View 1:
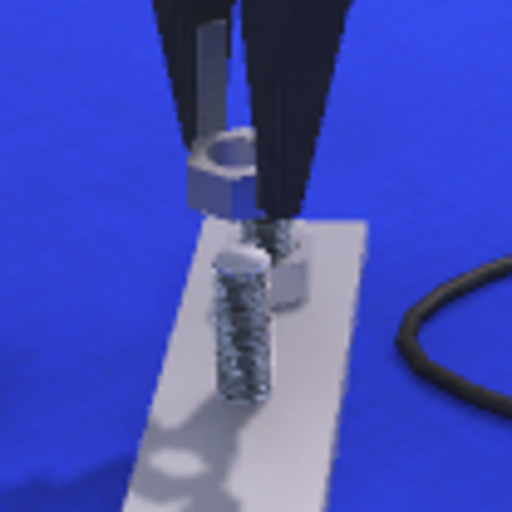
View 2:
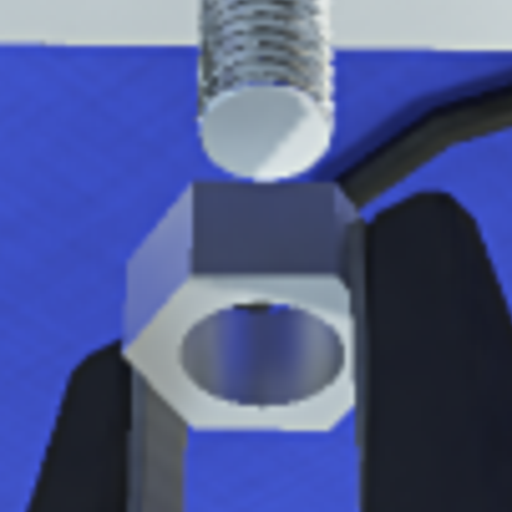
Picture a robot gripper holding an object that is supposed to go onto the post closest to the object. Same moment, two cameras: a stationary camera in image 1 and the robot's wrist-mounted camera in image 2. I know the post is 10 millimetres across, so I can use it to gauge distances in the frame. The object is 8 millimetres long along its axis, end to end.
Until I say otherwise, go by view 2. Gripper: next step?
It's lined up and straight, so slide it straight on.
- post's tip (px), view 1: (241, 258)
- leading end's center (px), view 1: (239, 197)
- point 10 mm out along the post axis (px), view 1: (240, 207)
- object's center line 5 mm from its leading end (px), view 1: (239, 171)
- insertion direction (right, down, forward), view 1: [-0.02, 0.90, 0.44]
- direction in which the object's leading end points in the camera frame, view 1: [-0.02, 0.90, 0.44]
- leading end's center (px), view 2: (263, 259)
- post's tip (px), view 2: (264, 135)
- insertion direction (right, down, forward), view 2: [0.00, -0.79, 0.61]
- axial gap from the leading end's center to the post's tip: 11.9 mm
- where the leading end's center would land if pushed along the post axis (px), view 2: (264, 135)
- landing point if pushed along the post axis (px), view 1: (241, 258)
